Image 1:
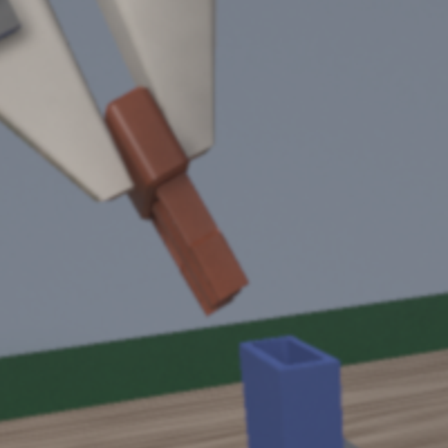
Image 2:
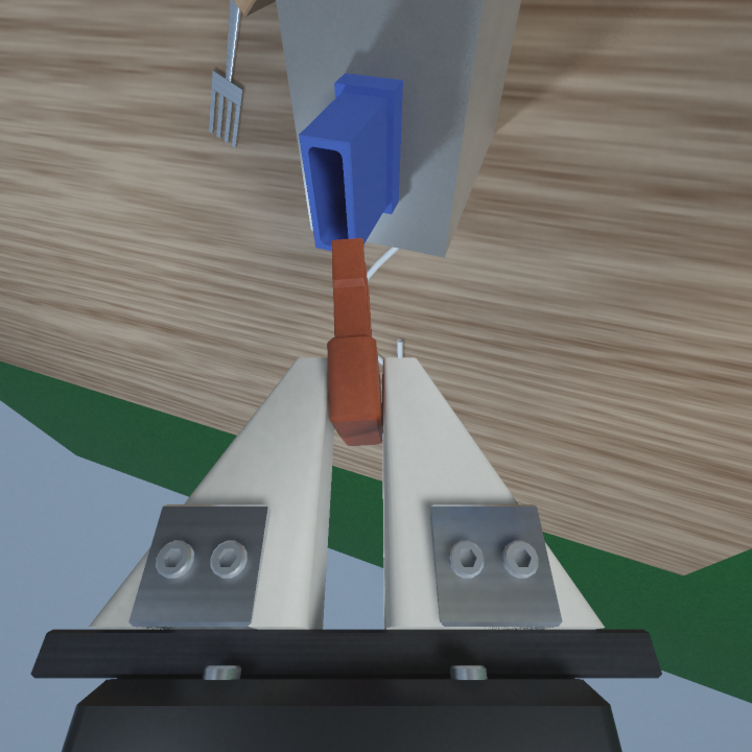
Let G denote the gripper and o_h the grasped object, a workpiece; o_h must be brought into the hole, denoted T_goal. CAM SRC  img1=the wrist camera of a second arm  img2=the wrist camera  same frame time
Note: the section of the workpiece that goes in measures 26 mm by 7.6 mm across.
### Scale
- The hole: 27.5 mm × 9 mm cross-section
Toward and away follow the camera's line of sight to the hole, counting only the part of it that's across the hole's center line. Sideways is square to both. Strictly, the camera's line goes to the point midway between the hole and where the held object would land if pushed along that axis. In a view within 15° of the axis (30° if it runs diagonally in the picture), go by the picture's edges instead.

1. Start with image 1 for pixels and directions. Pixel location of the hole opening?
[286, 350]
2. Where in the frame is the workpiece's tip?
[227, 300]
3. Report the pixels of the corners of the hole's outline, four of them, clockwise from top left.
[249, 343], [286, 338], [326, 359], [285, 365]
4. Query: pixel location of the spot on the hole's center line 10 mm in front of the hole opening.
[283, 305]
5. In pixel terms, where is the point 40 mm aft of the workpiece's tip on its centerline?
[133, 139]
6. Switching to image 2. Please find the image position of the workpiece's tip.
[352, 267]
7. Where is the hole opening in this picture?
[330, 202]
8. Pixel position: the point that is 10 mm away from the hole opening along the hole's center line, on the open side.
[314, 223]
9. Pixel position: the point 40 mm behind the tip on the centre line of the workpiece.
[359, 414]
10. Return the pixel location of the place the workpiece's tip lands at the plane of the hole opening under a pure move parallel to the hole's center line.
[366, 243]
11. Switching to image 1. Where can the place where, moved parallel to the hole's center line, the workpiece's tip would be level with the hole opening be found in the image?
[231, 348]
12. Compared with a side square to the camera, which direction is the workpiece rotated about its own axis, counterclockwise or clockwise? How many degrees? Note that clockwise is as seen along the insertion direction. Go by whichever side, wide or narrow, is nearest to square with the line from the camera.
counterclockwise, 12°
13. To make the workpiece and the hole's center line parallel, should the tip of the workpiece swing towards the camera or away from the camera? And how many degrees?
away, 12°
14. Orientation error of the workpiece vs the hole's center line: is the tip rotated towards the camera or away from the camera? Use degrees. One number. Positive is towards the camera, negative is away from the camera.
12
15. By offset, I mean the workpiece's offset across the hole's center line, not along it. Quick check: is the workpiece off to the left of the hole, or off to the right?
It's off to the left.
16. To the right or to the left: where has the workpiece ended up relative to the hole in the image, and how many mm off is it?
To the left, 12 mm
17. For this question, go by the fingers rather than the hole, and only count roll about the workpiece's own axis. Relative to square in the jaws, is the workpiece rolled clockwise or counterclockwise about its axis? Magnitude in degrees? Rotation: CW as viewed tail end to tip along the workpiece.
counterclockwise, 3°
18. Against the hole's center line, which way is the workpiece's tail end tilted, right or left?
left
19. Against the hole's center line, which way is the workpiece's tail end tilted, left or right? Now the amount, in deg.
left, 26°
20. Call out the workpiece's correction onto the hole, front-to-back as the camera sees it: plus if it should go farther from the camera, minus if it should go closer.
-7 mm
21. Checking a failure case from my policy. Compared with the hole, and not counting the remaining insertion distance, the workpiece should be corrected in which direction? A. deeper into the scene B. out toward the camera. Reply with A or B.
B
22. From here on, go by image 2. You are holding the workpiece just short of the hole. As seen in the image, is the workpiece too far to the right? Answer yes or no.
Yes
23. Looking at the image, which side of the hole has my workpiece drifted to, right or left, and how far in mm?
Right, 14 mm
